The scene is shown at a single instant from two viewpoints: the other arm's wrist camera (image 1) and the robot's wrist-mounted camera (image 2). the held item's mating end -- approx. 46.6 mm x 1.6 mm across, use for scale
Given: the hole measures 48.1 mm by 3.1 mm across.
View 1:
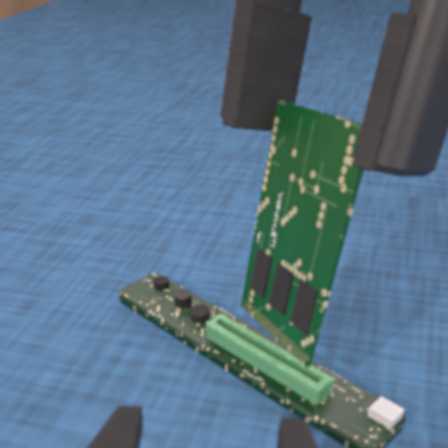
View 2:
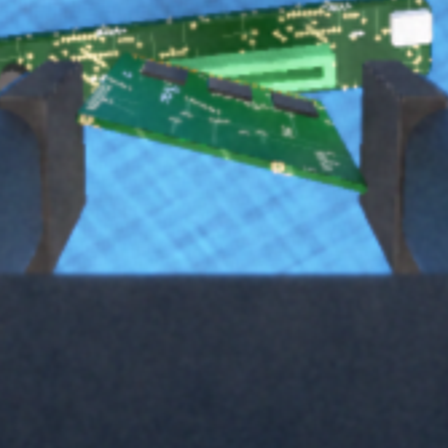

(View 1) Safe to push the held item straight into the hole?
No. Tilt the held item's rear end 10° left and 13° closer to the camera, pivoting on its tip. Twist it 20° counterclockwise, as seen from its rear end. Move the held item 2.1 mm left and 2.4 mm closer to the camera. Then slide it straight in.
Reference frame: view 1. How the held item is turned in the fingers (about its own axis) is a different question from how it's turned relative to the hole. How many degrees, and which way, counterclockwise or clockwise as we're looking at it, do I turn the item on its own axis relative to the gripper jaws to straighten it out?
14 degrees counterclockwise
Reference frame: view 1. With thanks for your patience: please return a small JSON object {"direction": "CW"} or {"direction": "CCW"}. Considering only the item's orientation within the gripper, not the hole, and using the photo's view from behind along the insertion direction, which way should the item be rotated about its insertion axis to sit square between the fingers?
{"direction": "CCW"}
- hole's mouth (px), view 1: (266, 348)
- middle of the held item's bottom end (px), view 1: (272, 334)
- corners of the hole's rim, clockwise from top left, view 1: (215, 322), (221, 318), (323, 377), (317, 382)
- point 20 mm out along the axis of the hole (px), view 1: (267, 301)
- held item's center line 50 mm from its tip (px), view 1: (305, 185)
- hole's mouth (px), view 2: (222, 83)
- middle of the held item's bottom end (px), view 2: (222, 79)
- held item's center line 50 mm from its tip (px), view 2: (222, 126)
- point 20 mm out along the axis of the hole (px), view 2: (227, 123)
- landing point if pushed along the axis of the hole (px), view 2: (221, 71)
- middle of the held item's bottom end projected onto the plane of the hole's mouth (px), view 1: (272, 344)
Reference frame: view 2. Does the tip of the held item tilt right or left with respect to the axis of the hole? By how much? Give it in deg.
right, 1°
